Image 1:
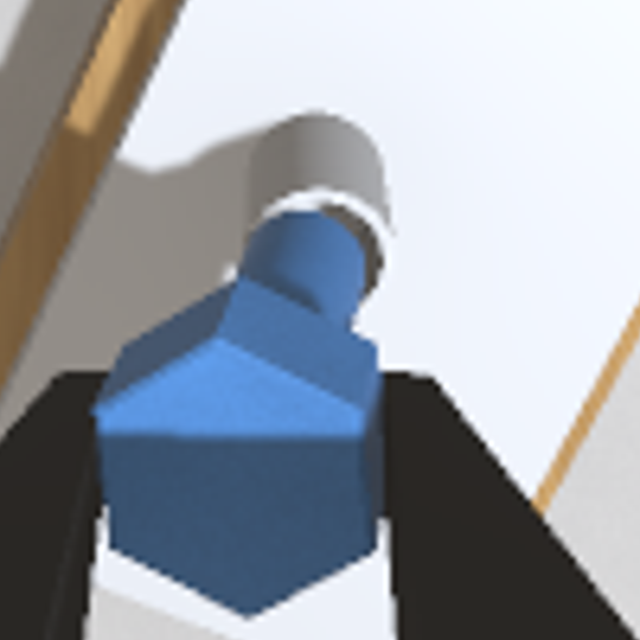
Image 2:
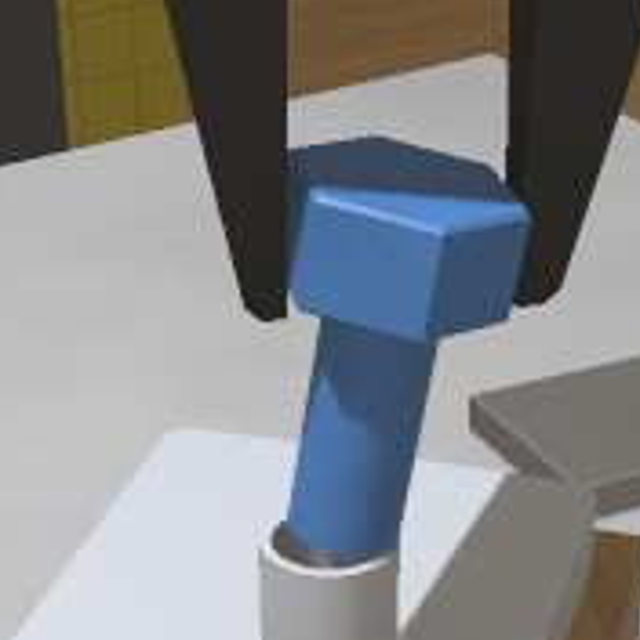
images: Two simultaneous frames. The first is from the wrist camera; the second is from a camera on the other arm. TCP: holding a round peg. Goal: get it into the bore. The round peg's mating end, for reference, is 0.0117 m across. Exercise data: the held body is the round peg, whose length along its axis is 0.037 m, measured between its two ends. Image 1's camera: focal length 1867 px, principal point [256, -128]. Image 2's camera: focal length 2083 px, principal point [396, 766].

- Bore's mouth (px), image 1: [319, 260]
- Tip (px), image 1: [304, 267]
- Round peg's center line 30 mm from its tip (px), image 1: [248, 434]
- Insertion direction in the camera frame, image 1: [0.01, -0.23, 0.97]
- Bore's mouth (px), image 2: [329, 538]
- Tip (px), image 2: [342, 527]
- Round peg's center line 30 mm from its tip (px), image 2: [394, 253]
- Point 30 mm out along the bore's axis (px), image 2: [327, 266]
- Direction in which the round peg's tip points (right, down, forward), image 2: [-0.18, 0.81, 0.56]
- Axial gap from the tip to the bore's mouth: 1.1 mm
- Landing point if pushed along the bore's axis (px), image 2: [342, 537]
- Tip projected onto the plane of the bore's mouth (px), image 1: [304, 262]

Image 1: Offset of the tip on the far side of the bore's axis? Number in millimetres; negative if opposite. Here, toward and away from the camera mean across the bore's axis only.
0.1

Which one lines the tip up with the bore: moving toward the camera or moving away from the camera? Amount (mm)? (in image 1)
Toward, 0.1 mm

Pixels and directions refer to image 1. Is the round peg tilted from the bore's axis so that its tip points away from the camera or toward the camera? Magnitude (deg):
Toward, 0.5 deg

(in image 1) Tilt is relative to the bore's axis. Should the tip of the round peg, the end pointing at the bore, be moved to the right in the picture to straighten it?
No

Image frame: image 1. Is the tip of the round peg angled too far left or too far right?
Too far right
